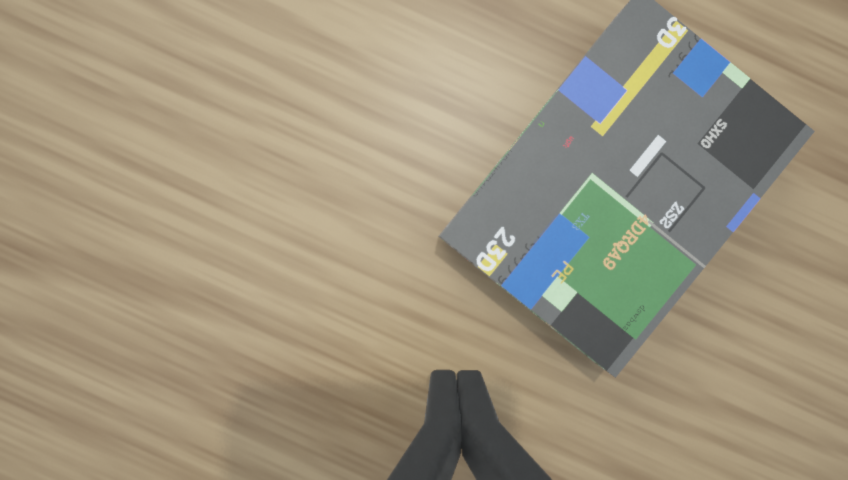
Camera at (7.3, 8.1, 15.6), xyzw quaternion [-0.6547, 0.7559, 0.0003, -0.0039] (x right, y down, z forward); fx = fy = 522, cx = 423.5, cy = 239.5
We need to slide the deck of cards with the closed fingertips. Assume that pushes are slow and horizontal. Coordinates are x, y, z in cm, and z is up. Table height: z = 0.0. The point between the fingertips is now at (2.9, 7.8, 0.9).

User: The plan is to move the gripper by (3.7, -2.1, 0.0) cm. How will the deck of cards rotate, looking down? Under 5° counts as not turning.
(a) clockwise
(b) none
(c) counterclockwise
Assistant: a
